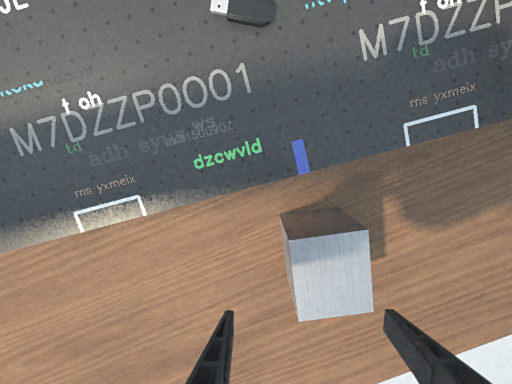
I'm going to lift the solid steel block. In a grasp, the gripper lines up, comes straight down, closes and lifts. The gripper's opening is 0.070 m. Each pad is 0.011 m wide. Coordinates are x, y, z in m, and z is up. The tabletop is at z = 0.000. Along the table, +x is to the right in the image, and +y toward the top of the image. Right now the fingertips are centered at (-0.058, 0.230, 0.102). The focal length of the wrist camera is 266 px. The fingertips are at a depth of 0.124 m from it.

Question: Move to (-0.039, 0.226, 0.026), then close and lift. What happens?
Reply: It's held firmly, and lifts cleanly.

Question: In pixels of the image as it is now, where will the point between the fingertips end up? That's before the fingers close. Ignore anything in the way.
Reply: (312, 258)

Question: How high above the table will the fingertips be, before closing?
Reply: 0.026 m
